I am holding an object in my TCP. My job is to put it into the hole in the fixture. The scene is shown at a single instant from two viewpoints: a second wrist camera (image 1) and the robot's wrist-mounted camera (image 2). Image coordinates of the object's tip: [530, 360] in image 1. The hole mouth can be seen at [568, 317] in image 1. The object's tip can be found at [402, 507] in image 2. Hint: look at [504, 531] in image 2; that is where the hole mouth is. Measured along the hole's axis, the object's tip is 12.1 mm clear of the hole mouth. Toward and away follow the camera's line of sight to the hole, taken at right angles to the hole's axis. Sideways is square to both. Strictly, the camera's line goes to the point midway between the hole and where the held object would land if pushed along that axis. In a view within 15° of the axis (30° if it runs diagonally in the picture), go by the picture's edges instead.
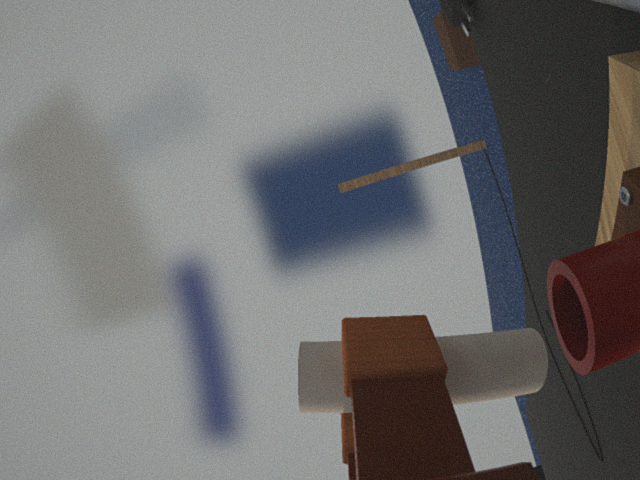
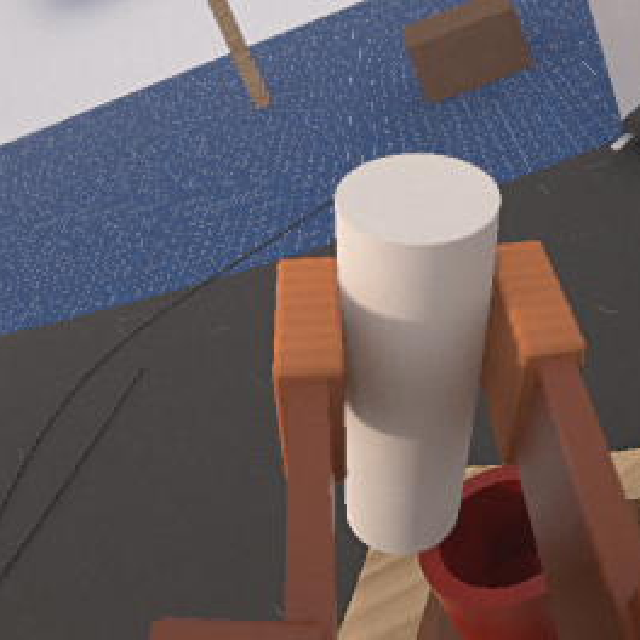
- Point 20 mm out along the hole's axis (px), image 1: [509, 337]
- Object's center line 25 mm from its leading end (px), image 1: [463, 369]
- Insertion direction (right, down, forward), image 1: [0.93, -0.28, -0.26]
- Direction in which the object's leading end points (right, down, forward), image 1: [1.00, -0.02, -0.02]
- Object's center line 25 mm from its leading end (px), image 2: [407, 433]
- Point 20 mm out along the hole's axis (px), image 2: [480, 475]
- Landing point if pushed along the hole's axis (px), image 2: [420, 539]
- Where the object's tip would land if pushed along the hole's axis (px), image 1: [562, 349]
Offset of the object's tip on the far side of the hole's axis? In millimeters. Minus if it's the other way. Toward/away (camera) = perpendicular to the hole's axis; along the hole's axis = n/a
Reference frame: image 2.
8
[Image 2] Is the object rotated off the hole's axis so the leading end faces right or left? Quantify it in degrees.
17 deg left
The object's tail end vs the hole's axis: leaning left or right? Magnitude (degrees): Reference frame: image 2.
17 deg right
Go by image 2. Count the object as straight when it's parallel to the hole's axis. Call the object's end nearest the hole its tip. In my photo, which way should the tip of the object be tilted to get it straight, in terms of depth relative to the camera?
Toward the camera
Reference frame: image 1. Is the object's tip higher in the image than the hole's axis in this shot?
No
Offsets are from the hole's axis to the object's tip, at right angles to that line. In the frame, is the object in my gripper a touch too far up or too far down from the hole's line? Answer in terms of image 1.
down
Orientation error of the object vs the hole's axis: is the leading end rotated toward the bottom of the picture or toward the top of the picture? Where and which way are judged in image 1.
Down
